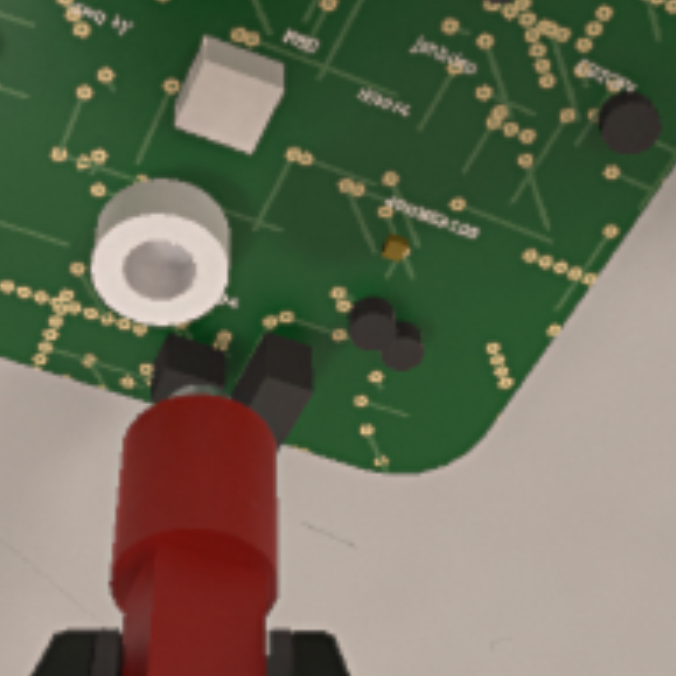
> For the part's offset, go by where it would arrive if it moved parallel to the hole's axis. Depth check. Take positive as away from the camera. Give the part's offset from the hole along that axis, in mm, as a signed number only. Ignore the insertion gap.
+3.5

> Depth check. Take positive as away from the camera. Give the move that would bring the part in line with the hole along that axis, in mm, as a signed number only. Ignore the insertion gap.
-3.5

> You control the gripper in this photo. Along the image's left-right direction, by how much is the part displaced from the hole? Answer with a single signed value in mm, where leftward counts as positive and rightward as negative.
-5.2 mm
